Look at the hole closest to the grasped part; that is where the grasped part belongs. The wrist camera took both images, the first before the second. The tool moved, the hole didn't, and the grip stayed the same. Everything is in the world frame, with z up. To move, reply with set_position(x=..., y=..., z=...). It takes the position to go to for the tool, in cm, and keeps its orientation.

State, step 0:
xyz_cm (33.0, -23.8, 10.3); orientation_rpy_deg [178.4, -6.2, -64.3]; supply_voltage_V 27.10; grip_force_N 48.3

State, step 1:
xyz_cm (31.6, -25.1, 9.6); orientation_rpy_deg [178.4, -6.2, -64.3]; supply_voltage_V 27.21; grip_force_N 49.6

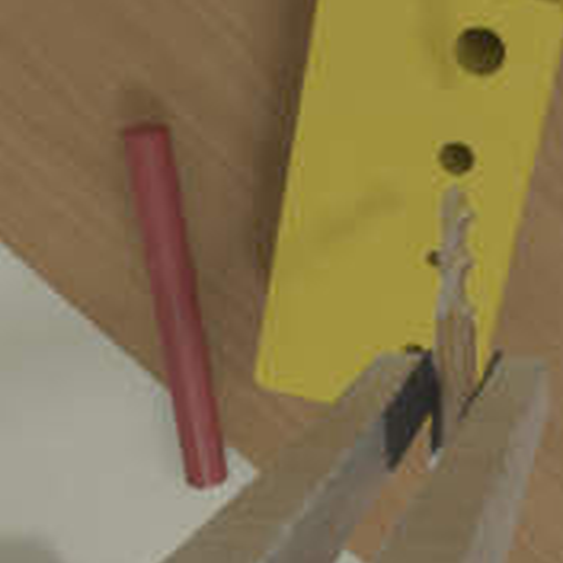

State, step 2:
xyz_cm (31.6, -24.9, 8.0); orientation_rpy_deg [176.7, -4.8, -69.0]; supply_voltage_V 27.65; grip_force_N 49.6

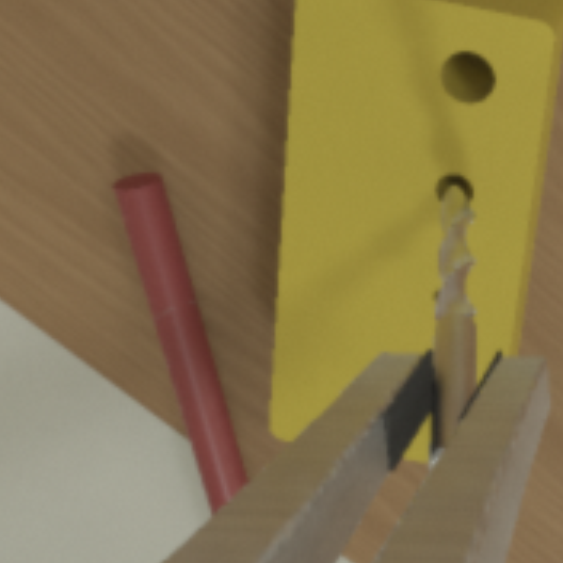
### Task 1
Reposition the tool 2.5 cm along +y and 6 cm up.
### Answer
set_position(x=31.6, y=-22.4, z=14.0)
